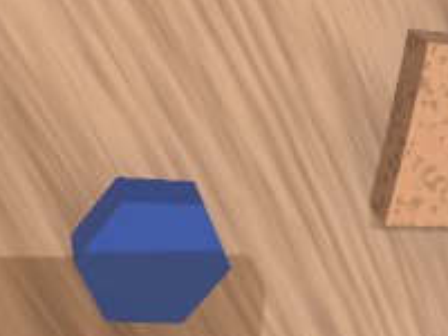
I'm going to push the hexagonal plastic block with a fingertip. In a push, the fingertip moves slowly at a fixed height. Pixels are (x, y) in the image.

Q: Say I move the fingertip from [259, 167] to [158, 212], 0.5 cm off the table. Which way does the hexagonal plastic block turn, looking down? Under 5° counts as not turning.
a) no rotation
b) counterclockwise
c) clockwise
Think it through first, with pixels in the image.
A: In the image, it goes mostly left.
The center of mass is at [150, 252]. Projected to the push's height, it's at [149, 248].
The push's line passes above the center of mass.
Pushing left, above the center of mass, turns it counterclockwise.
Answer: b
